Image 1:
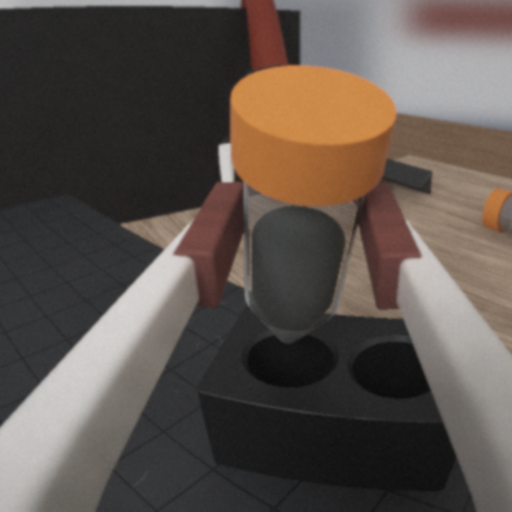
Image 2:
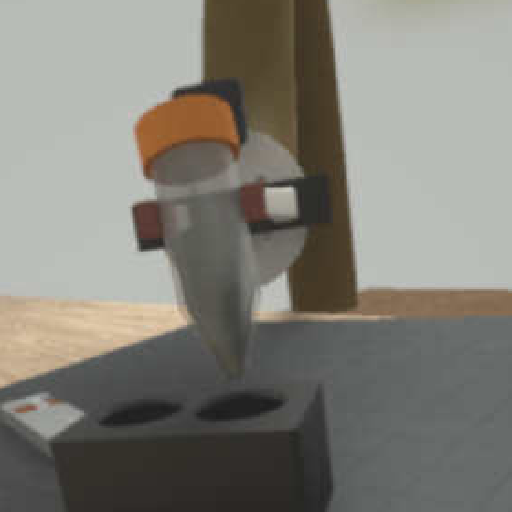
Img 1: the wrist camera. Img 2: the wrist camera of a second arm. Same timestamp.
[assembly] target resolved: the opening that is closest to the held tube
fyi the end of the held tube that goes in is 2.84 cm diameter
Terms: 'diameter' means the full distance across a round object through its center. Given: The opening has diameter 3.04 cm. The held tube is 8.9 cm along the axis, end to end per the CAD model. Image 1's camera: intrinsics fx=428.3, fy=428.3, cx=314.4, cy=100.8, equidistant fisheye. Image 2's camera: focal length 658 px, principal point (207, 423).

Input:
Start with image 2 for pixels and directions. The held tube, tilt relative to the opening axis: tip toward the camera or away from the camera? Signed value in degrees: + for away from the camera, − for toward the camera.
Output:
-20

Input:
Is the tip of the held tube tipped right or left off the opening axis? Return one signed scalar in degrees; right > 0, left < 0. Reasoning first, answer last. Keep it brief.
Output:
Tip at (235, 376)
50 mm back along its center line: (206, 233)
If it were straight, that would be at (213, 223)
The difference has a component of 8.8 px left
At about 3.05 px/mm, that's 8.8 / 3.05 = 2.9 mm
Its upper end leans asin(2.9 / 50) = 3° that way, so its tip points right
Answer: 3

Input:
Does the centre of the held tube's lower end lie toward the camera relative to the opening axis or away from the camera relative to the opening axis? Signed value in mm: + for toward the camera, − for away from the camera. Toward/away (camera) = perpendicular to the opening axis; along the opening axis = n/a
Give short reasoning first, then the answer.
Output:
Image 2: tip at (235, 376), opening at (238, 404)
Image 1: tip at (288, 334), opening at (290, 354)
Let g be the gap along the axis, d the offset away from image 2's camera, and s the offset to the right in image 2
s ≈ 0.5 mm
In image 2 it looks 9.6 mm out along the axis: 0.96 g + 0.28 d = 9.6
In image 1 it looks 7.1 mm out along the axis: 0.75 g - 0.66 d - 0.03 s = 7.1
Solving: g = 9.9 mm, d = 0.4 mm
Answer: -0.4
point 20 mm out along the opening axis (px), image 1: (288, 310)
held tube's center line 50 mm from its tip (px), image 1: (299, 234)
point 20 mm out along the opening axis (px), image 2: (230, 347)
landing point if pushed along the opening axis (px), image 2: (240, 404)
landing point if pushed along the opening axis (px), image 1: (288, 355)

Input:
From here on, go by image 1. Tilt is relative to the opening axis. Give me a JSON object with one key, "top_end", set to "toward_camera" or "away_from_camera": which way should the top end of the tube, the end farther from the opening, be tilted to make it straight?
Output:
{"top_end": "away_from_camera"}

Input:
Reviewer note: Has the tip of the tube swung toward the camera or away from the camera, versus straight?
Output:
The tip has swung 20° away from the camera.
